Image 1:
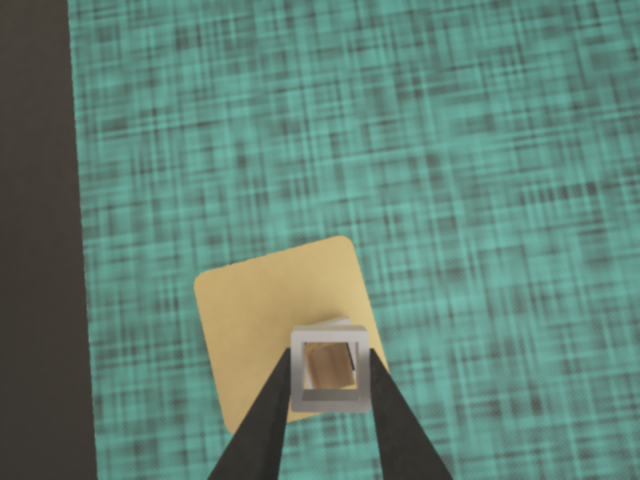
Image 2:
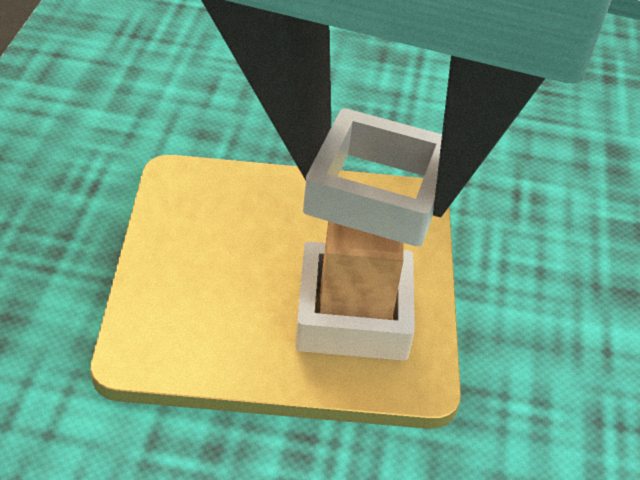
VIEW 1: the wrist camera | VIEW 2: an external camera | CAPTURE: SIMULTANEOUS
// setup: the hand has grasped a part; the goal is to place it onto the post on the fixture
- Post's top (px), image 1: (329, 369)
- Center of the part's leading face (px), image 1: (329, 361)
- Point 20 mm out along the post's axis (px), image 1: (329, 386)
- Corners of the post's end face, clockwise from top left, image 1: (306, 355), (342, 346), (352, 383), (316, 393)
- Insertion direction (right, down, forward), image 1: [0.04, 0.09, 1.00]
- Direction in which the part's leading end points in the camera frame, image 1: [0.02, 0.09, 1.00]
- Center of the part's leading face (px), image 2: (377, 192)
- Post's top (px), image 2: (366, 226)
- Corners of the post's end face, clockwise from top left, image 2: (335, 201), (399, 207), (399, 252), (332, 246)
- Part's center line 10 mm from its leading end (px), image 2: (382, 164)
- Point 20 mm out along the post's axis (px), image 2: (375, 170)
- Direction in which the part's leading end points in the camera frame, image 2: [-0.09, 0.71, 0.70]
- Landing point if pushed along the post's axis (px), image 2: (373, 212)
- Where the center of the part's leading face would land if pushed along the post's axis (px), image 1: (329, 356)
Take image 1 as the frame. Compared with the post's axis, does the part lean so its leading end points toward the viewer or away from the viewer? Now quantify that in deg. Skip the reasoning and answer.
0 degrees
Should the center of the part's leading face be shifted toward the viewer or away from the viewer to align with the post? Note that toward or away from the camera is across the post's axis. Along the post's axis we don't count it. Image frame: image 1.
Away
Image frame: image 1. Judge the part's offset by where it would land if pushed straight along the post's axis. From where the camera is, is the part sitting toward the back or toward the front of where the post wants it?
front
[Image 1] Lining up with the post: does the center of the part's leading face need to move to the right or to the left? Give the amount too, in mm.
0.3 mm left
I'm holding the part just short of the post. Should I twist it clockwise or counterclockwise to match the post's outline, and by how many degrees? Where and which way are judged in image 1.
Counterclockwise, 15 degrees.
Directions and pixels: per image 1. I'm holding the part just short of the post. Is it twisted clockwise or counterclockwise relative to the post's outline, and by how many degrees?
Clockwise, 15 degrees.
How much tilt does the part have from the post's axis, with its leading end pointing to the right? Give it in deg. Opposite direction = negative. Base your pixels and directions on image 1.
-1
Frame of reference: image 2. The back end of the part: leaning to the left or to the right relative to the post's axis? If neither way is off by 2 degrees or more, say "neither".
neither
